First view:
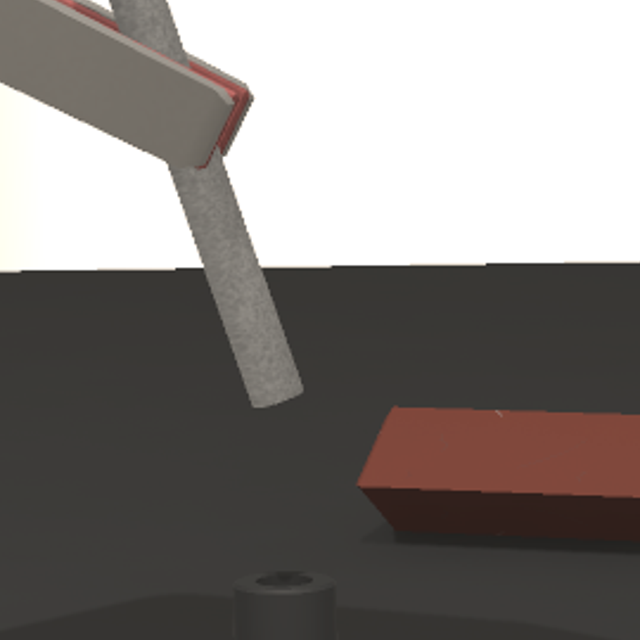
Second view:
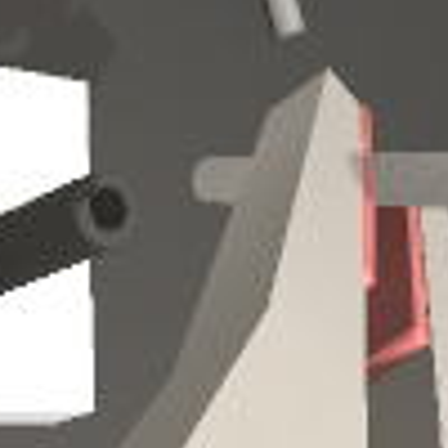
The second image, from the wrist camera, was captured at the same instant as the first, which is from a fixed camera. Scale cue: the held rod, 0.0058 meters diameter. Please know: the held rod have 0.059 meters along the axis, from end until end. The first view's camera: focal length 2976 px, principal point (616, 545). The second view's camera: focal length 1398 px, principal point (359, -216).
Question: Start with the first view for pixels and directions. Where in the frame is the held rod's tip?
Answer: (278, 398)
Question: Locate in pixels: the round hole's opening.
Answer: (284, 580)
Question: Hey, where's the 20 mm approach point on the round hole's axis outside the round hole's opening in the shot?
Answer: (279, 400)
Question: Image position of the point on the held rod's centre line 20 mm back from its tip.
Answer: (216, 223)
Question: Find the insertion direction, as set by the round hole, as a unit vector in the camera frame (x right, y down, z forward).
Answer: [0.00, 0.98, 0.18]
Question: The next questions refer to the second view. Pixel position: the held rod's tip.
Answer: (211, 179)
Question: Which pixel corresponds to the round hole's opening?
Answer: (108, 208)
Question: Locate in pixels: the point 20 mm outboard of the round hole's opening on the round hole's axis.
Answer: (197, 170)
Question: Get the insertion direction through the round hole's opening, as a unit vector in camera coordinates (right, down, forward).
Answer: [-0.70, 0.43, 0.57]
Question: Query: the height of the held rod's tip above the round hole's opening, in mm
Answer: 21
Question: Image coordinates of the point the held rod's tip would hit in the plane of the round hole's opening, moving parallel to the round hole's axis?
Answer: (118, 218)
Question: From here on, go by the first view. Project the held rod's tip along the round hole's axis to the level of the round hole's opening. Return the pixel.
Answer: (283, 584)
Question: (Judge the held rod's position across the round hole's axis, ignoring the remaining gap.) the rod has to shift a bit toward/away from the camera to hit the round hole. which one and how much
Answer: away, 2 mm
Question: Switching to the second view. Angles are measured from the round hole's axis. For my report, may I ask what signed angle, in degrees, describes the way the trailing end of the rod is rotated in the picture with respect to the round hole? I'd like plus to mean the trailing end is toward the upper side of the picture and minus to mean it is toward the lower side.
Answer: -11°
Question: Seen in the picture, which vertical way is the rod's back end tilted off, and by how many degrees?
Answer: Down, 11°
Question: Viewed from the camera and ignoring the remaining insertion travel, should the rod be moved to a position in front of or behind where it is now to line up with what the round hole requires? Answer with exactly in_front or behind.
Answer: in_front
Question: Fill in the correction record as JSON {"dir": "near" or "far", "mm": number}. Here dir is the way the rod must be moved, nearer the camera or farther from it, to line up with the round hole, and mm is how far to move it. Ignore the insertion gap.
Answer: {"dir": "near", "mm": 1}
